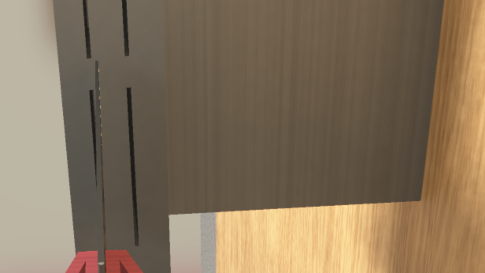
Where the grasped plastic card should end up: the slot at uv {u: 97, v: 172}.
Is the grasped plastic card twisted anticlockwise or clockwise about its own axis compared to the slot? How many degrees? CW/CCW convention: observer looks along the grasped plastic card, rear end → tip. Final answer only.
Clockwise, 1.4 degrees
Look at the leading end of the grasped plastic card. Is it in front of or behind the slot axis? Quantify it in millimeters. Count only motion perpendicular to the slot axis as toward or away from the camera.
In front, 10 mm
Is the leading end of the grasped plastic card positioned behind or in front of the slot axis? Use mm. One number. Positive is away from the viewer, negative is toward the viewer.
-10
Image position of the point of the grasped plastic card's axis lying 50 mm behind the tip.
(103, 256)
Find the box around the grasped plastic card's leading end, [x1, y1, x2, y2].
[95, 64, 105, 220]
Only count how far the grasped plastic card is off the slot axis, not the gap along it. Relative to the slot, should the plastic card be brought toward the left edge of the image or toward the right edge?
It should be brought toward the left edge.
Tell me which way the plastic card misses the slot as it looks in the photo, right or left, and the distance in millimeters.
Right, 1 millimeter
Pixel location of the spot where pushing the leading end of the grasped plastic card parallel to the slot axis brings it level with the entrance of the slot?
(100, 143)
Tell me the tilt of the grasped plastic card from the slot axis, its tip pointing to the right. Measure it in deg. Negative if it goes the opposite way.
0.0
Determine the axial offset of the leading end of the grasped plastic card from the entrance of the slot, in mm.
2 mm
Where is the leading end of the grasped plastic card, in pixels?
(100, 146)
